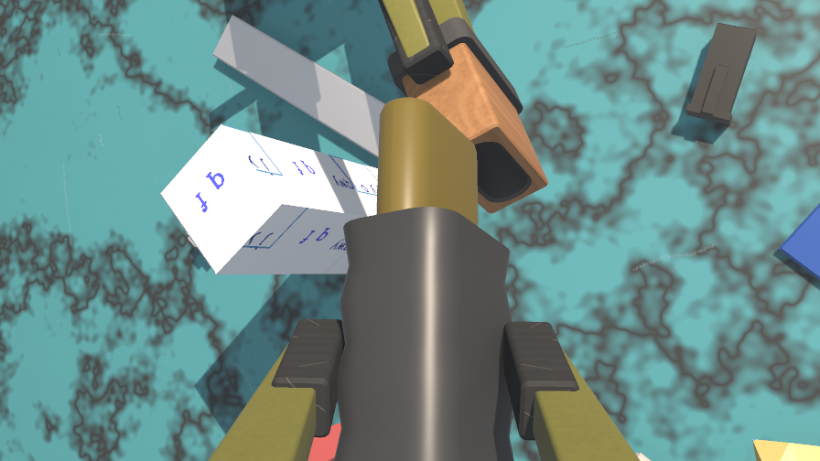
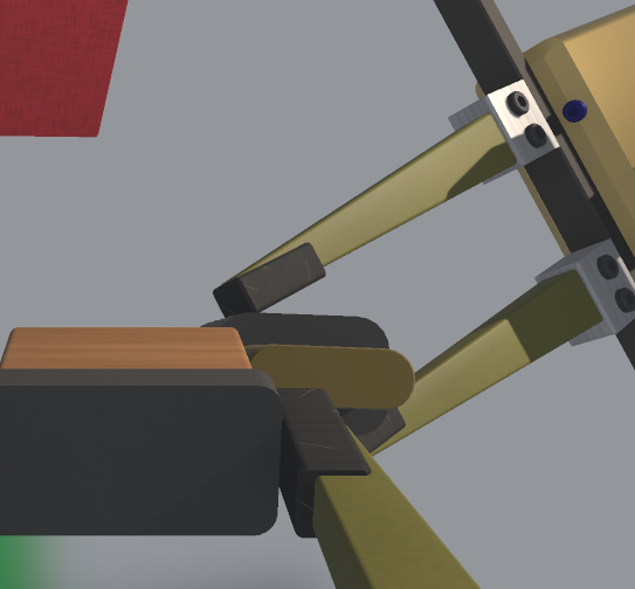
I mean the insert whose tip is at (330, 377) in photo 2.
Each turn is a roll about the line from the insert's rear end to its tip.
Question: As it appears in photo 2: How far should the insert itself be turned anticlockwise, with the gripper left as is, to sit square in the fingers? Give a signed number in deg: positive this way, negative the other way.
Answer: 29.2
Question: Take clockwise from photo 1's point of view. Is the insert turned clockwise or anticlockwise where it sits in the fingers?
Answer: anticlockwise
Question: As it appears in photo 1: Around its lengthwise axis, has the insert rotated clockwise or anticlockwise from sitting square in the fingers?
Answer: anticlockwise
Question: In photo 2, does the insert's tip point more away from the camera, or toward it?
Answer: toward
